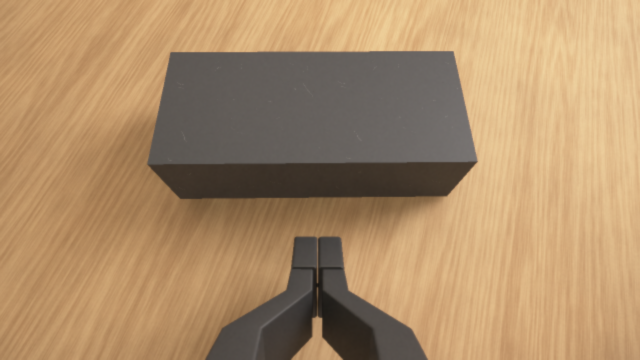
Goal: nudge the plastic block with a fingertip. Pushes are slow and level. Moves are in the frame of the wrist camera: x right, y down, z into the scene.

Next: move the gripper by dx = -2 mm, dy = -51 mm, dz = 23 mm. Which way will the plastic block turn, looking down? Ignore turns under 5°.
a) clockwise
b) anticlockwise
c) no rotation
c

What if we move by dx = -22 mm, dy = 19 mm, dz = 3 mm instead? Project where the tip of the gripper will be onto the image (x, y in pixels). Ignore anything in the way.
(266, 305)
